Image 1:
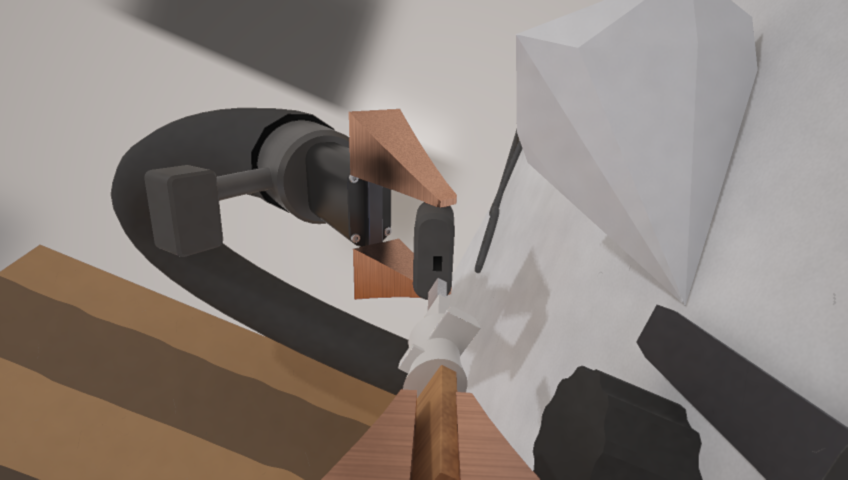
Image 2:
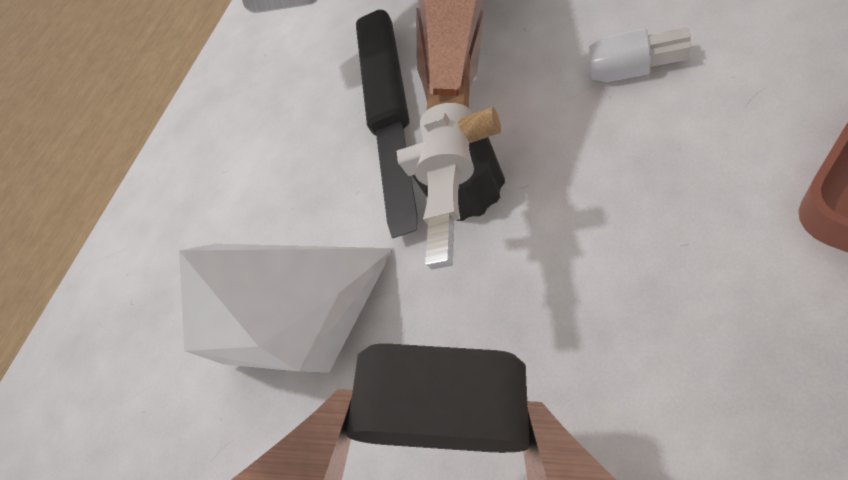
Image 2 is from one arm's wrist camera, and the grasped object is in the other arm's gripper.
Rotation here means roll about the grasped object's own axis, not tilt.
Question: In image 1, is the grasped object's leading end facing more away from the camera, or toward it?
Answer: away
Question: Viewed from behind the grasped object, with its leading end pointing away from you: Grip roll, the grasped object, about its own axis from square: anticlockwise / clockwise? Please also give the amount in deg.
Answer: 27.9 deg clockwise
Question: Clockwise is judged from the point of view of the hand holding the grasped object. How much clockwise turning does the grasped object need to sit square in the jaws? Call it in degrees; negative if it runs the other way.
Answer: -27.9
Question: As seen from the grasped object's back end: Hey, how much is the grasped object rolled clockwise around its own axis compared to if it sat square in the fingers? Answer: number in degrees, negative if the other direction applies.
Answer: +27.9
